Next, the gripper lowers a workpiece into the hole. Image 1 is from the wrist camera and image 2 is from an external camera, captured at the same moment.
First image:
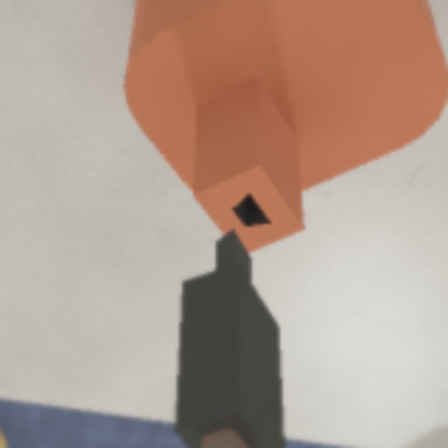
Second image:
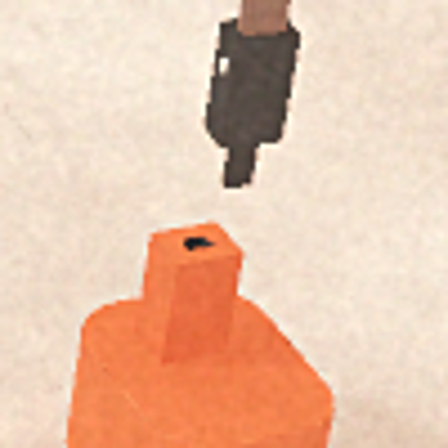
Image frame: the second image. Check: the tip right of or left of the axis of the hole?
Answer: right
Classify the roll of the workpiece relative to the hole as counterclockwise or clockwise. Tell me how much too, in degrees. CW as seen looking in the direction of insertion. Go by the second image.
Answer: clockwise, 5.3°
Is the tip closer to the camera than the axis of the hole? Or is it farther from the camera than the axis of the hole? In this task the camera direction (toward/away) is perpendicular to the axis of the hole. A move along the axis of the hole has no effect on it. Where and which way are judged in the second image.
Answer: farther
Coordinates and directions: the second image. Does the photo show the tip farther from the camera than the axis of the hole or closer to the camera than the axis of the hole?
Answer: farther
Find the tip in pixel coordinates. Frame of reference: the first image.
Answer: [231, 245]
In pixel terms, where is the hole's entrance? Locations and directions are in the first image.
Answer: [249, 213]
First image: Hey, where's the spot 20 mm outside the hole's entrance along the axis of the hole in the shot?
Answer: [252, 332]
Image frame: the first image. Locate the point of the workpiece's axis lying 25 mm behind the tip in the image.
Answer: [232, 425]
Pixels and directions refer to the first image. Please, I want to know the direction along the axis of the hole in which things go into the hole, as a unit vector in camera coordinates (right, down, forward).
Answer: [0.00, -0.72, 0.69]
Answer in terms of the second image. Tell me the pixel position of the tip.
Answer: [234, 183]
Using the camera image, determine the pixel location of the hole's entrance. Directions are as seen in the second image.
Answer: [197, 242]
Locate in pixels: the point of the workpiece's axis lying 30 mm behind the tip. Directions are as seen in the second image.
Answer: [263, 17]
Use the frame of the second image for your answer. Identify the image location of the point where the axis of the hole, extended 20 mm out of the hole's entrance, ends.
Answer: [215, 135]
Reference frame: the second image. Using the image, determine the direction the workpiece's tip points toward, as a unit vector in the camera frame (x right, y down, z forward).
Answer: [-0.09, 0.80, 0.60]
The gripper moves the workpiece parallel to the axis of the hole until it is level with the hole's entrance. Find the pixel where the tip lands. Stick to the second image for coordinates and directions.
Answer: [224, 238]
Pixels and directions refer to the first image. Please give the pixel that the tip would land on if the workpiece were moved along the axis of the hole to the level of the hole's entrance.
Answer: [231, 186]
